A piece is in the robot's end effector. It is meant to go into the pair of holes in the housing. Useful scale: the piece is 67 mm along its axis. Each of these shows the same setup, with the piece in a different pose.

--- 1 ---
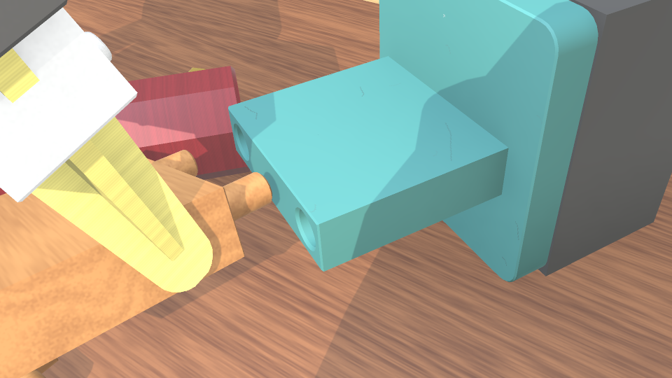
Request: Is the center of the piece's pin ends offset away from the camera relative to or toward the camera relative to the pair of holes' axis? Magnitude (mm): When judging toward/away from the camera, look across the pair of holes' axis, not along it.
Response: 12.5 mm away
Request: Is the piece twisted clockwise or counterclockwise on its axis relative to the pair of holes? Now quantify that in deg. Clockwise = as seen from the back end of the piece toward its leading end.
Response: 19.3° counterclockwise
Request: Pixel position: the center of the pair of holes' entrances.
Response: (270,182)
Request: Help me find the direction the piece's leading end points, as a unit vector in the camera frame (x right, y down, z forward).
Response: [0.76, -0.39, 0.52]

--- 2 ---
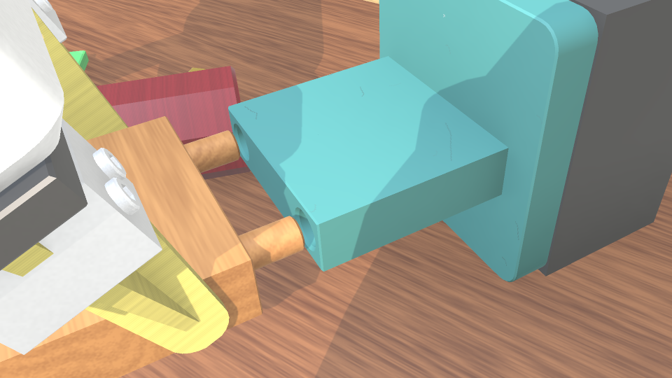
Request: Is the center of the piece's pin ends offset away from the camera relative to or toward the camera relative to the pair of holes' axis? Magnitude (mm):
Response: 0.0 mm
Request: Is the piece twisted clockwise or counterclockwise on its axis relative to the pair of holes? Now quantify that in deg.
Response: 0.0°
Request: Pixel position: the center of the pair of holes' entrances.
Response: (270,182)
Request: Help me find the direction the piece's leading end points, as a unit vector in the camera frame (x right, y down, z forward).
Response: [0.88, -0.34, 0.34]

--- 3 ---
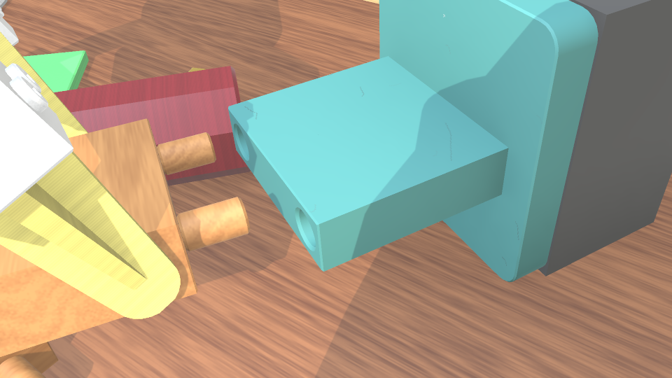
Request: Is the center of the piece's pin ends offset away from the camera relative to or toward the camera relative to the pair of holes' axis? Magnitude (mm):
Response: 0.3 mm away
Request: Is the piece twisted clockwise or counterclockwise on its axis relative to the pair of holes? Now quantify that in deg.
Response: 11.1° counterclockwise
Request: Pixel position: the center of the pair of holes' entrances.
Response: (270,182)
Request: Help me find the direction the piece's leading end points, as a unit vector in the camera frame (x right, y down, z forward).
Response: [0.93, -0.28, 0.25]

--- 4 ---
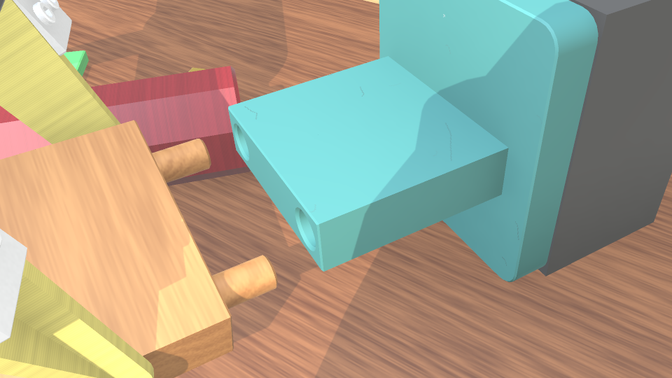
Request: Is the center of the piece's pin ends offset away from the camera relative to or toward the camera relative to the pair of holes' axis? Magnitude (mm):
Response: 3.2 mm away
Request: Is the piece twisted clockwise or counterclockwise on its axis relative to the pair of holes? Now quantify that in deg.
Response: 15.0° clockwise
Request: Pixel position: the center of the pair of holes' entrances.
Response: (270,182)
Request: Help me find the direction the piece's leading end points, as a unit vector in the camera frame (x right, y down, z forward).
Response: [0.87, -0.33, 0.37]

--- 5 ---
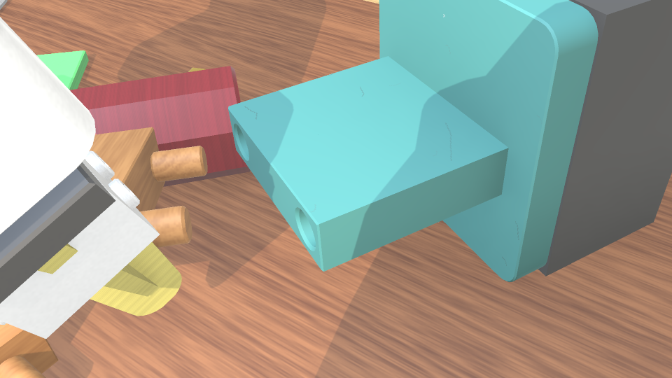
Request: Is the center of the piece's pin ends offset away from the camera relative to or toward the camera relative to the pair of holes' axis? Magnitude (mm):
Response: 5.9 mm away
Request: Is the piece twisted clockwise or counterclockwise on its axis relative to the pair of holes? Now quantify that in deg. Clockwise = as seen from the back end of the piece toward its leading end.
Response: 16.6° counterclockwise
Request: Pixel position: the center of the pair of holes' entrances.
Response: (270,182)
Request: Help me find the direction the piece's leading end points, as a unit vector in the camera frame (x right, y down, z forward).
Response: [0.99, -0.14, 0.05]

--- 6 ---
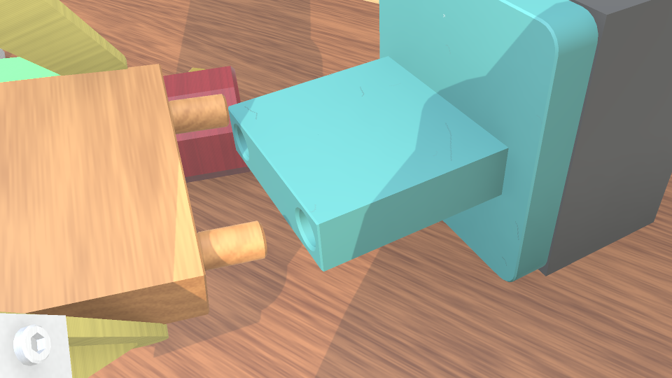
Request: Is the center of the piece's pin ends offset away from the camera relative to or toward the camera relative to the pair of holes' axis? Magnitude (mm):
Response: 5.6 mm toward
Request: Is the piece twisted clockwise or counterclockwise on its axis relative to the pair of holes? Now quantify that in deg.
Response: 15.5° clockwise
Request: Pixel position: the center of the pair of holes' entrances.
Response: (270,182)
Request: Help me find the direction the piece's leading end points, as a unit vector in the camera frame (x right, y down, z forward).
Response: [0.95, -0.17, 0.27]

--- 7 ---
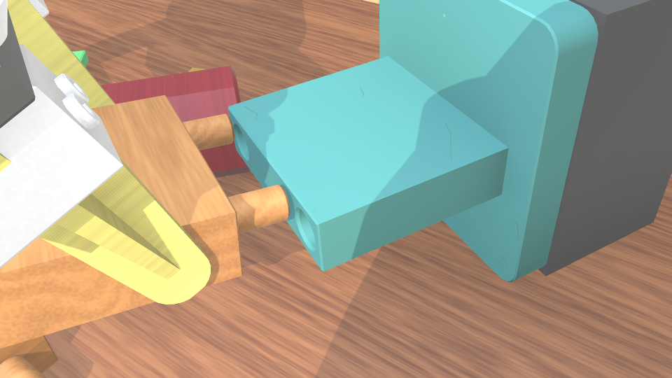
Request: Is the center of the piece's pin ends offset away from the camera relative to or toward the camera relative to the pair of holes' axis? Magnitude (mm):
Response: 3.6 mm away
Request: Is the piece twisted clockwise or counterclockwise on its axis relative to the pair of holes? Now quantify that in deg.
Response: 4.3° counterclockwise
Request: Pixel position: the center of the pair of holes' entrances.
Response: (270,182)
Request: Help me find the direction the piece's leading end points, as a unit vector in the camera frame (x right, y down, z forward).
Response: [0.90, -0.23, 0.37]

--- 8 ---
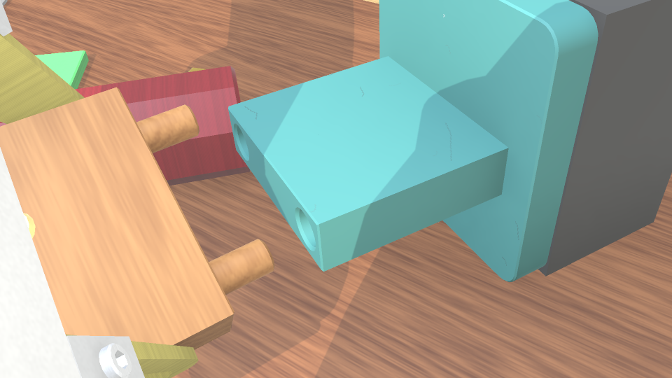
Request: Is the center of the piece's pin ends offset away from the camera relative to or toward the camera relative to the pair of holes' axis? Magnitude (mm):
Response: 0.6 mm toward
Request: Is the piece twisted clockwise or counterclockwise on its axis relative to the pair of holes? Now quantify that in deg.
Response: 28.6° clockwise
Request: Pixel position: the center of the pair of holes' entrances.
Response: (270,182)
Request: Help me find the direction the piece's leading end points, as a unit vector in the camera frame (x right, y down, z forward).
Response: [0.84, -0.39, 0.37]
